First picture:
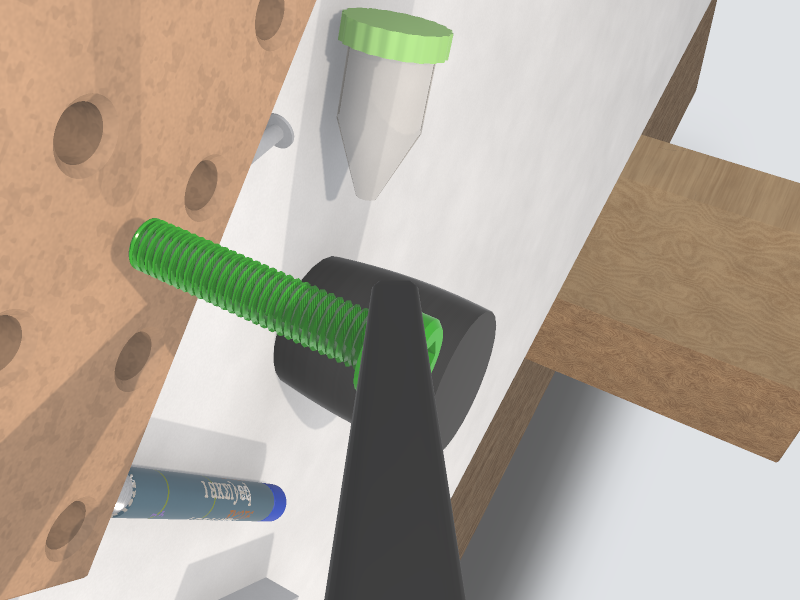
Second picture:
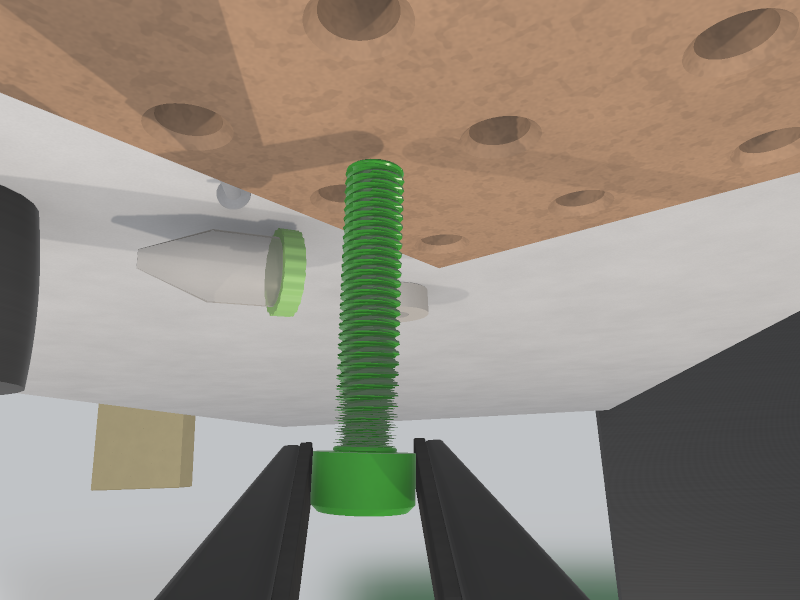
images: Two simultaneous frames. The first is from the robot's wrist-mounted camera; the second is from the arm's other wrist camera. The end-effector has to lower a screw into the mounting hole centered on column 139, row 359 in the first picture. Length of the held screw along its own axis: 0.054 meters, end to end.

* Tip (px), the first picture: (146, 243)
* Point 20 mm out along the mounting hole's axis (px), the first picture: (221, 399)
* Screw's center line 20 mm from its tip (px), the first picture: (242, 286)
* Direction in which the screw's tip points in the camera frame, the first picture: [-0.88, -0.38, 0.28]
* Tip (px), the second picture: (375, 171)
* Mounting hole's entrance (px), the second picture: (188, 128)
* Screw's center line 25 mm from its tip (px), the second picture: (369, 317)
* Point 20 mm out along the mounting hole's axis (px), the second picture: (181, 246)
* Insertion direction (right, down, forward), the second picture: [-0.04, -0.96, 0.26]
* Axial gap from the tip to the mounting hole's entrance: 5.2 mm
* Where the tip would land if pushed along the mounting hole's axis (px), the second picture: (374, 143)
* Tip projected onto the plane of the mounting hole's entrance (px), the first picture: (122, 233)
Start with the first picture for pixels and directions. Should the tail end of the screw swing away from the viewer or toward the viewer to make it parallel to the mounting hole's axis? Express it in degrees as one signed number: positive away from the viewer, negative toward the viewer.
-4
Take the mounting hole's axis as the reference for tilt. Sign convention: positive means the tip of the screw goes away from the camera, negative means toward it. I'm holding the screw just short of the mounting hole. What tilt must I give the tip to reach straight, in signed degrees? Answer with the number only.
4
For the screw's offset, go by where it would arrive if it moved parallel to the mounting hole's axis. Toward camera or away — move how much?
22.6 mm away from the camera.
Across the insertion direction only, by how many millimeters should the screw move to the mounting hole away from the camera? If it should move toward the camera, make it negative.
+22.6 mm
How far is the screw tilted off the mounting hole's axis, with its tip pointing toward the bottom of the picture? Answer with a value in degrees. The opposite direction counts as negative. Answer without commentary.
0
